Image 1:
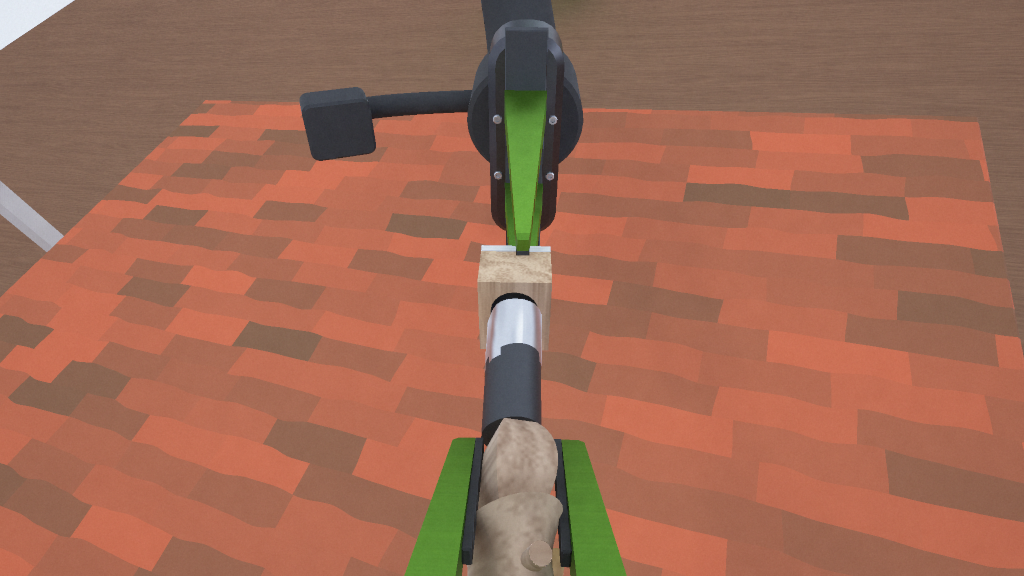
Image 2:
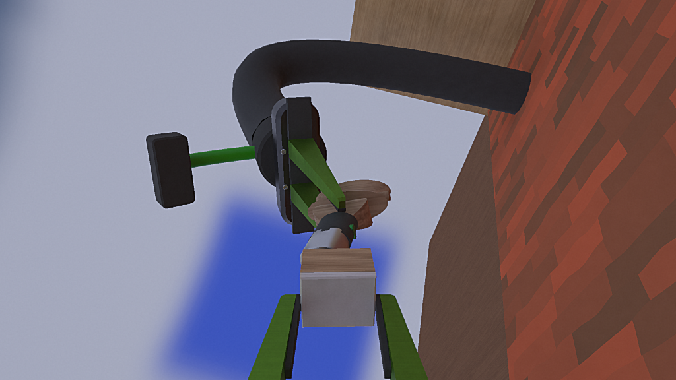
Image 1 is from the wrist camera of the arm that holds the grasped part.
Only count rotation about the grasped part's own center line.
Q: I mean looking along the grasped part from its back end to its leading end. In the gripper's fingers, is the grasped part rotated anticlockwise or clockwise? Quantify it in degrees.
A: clockwise, 15°
